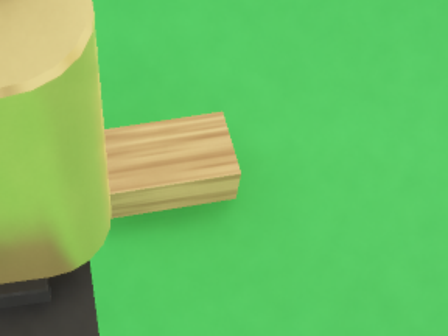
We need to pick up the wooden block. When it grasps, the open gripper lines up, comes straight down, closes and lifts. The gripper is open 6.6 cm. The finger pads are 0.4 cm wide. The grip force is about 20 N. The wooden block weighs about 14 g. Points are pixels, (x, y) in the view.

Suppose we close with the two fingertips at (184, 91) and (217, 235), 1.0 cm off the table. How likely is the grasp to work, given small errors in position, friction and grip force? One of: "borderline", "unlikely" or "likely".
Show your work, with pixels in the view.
Way in: clear.
The fingers overlap it by 0.6 cm from their tips.
Width at the pads: 2.8 cm
Once gripped, the pads press on it head-on.
Weight: about 14 g
Center of mass: (162, 165), 1.4 cm horizontally from the middle of where it's gripped
The pads can hold that.
Answer: likely
